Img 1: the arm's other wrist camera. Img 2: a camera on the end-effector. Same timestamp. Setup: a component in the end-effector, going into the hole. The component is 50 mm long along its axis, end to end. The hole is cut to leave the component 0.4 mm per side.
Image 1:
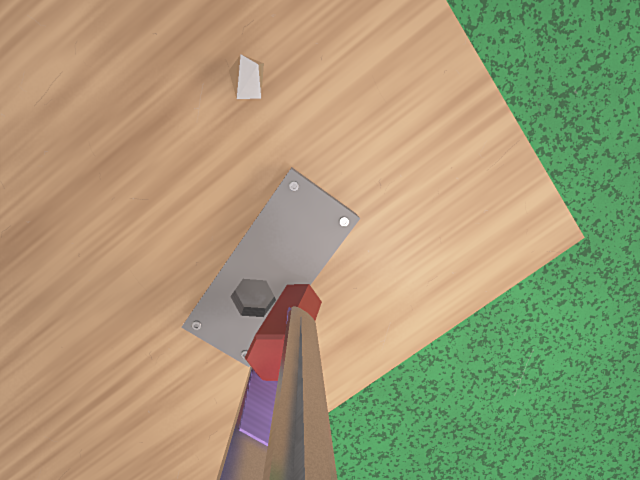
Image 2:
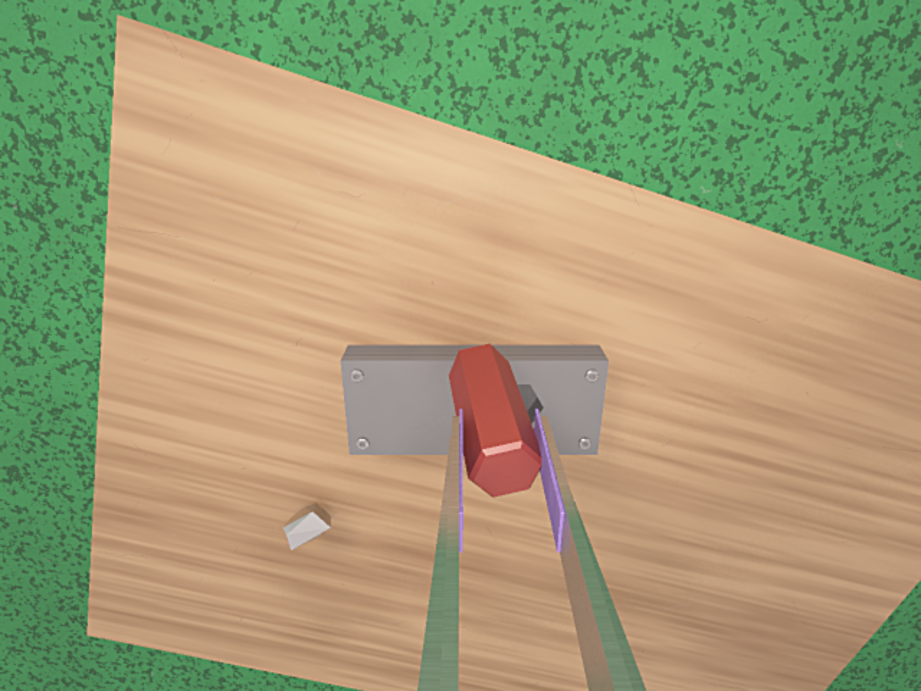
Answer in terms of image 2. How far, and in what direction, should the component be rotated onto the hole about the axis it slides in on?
11 degrees clockwise
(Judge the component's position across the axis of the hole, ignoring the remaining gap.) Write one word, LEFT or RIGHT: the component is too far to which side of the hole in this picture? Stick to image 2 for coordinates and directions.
LEFT
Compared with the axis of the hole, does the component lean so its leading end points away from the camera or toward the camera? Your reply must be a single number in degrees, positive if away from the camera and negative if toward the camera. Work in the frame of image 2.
-10
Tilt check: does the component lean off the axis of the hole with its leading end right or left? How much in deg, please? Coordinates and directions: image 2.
Left, 6°
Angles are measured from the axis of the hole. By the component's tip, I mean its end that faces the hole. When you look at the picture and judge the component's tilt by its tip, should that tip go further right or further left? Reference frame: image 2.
The tip should go further right.
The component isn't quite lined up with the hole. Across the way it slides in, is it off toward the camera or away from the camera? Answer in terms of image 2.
toward
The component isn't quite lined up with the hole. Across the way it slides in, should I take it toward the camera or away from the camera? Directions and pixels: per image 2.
away
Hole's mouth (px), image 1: (253, 298)
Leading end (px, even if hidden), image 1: (300, 301)
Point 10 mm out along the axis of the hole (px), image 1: (250, 306)
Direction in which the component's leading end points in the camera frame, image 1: [0.15, -0.25, 0.96]
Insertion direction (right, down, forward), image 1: [-0.05, -0.24, 0.97]
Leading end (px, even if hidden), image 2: (478, 366)
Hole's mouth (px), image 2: (513, 407)
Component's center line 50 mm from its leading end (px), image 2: (507, 472)
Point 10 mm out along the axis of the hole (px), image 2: (515, 422)
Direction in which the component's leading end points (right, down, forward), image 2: [-0.13, -0.53, 0.84]
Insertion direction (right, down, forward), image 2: [0.00, -0.40, 0.92]
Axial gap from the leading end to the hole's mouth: 0.43 cm
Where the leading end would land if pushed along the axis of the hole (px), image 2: (477, 361)
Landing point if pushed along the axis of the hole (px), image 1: (300, 297)
